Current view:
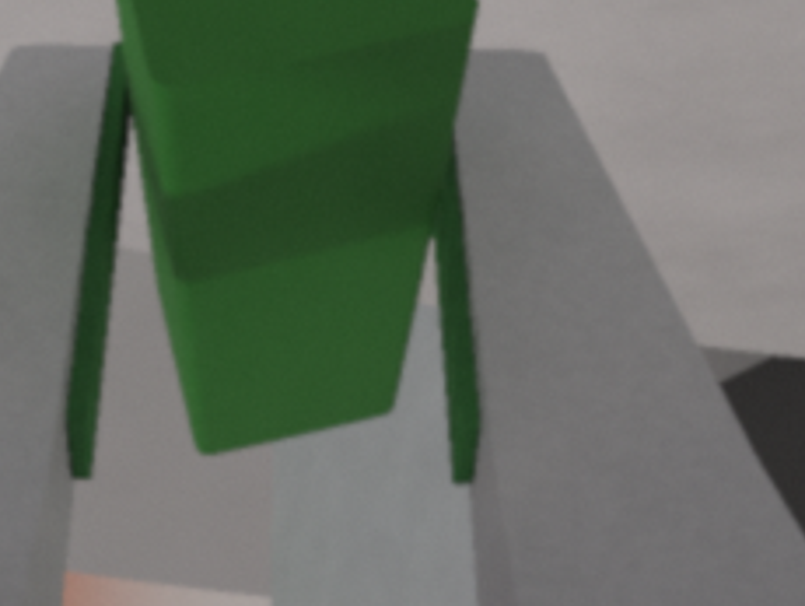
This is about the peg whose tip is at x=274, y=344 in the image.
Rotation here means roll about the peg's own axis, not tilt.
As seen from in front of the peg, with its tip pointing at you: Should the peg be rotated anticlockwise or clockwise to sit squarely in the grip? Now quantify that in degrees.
Anticlockwise, 14°
